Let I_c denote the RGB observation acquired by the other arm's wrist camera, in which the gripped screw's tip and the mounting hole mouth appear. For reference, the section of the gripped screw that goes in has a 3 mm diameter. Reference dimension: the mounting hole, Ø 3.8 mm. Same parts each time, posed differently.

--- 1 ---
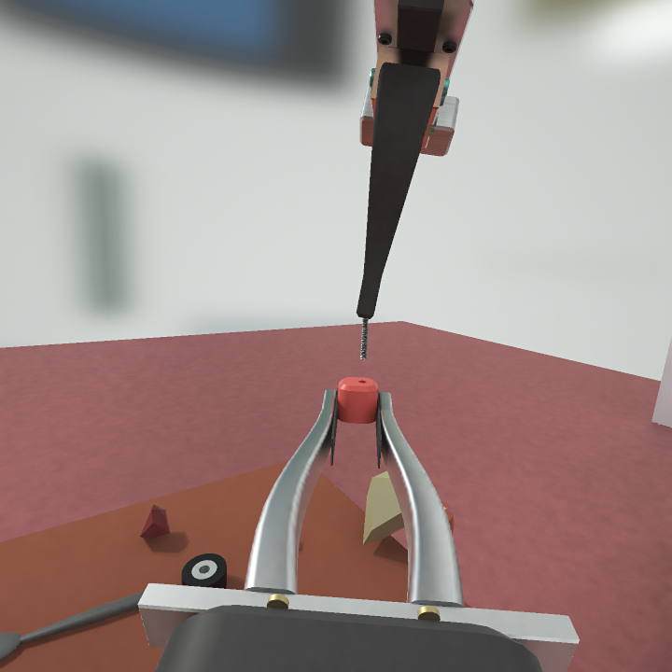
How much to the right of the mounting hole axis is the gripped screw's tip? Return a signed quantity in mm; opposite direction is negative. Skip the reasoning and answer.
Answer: 0.0
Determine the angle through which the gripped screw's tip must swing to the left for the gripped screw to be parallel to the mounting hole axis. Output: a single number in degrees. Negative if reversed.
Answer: 0
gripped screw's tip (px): (363, 359)
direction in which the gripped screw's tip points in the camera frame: [-0.03, 0.98, 0.20]

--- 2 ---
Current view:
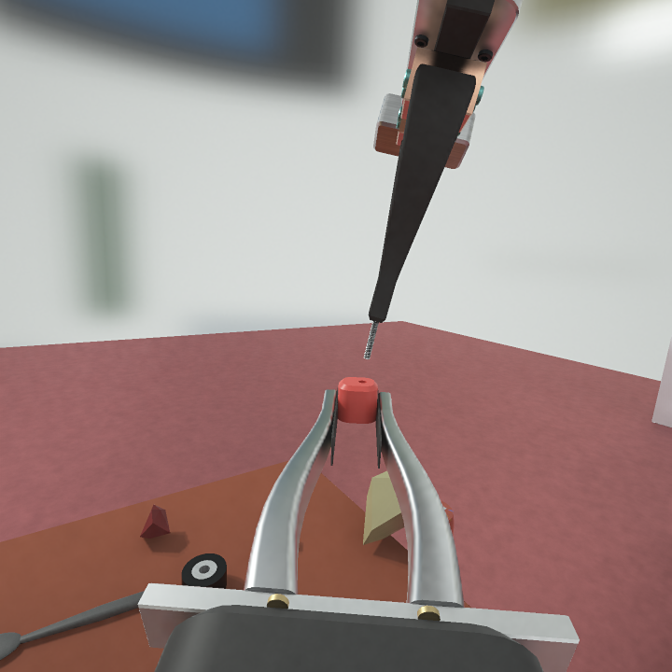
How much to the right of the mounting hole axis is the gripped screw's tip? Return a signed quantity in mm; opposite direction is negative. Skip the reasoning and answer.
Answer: 1.4
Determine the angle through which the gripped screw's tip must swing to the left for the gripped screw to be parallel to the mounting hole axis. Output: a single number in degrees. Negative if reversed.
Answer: -10
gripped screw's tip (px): (366, 358)
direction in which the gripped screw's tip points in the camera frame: [-0.18, 0.88, 0.45]

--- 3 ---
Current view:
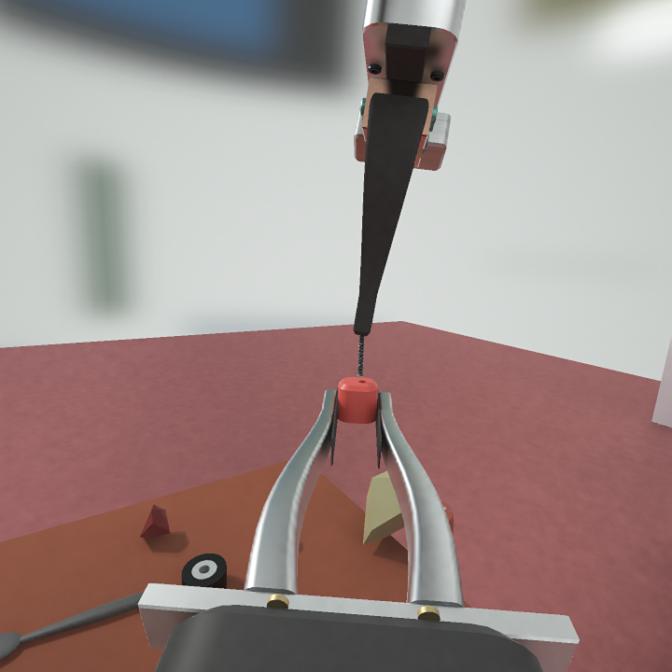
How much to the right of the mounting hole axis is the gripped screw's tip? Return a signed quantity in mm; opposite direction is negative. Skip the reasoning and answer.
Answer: -1.4
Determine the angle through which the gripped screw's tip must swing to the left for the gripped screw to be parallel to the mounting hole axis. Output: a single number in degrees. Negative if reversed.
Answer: -1
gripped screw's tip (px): (359, 376)
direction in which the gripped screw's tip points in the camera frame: [-0.05, 1.00, 0.01]

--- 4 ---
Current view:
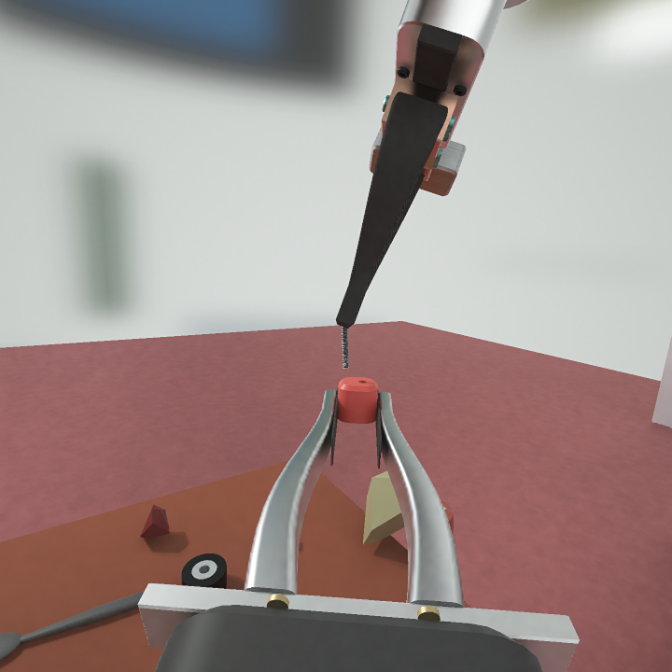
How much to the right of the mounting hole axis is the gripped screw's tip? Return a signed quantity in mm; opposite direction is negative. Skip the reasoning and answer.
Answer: -8.0
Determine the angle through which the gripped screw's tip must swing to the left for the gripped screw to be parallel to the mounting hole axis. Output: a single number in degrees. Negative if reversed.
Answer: 4
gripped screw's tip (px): (345, 367)
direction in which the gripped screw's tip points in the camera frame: [0.04, 0.99, 0.16]
